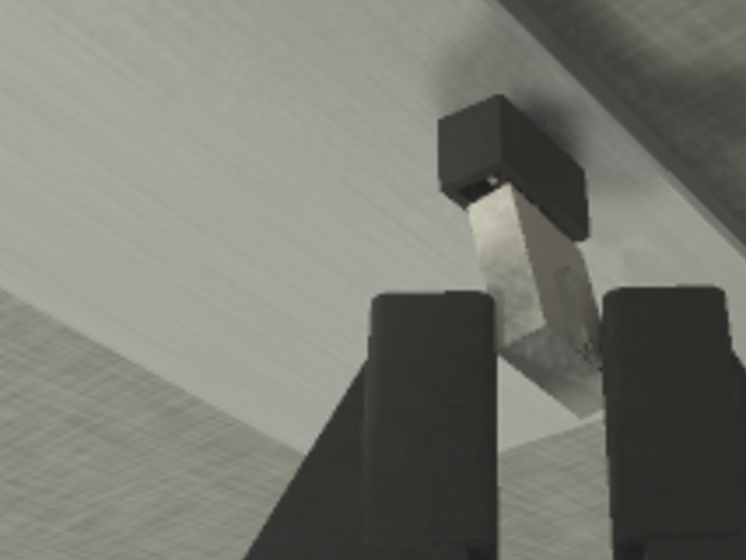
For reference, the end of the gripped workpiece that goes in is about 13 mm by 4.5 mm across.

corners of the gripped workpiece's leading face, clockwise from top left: (466, 204), (508, 180), (581, 249), (541, 271)
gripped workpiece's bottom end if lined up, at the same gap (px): (518, 241)
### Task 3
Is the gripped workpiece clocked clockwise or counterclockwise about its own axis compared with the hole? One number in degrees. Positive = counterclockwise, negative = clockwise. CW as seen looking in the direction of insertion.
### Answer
-1
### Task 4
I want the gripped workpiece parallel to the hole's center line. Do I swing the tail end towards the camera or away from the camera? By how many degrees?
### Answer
away, 8 deg
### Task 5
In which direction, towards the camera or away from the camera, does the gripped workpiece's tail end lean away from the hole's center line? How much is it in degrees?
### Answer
towards, 8 deg
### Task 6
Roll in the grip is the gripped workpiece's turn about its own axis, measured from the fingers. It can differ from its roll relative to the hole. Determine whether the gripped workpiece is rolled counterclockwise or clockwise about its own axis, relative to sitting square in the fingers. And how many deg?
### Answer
counterclockwise, 31 deg
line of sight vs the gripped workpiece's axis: 50 deg
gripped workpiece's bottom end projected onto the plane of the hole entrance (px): (523, 199)
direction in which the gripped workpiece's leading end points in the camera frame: [-0.22, -0.71, 0.67]
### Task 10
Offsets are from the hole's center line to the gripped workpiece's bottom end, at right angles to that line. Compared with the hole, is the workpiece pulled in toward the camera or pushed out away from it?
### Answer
Pulled in
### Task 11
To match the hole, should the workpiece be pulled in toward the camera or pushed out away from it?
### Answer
Pushed out
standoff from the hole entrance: 3.1 mm
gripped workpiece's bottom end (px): (525, 227)
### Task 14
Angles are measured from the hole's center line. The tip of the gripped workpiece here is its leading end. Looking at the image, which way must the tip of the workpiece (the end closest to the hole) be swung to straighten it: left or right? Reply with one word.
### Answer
right
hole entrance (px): (517, 213)
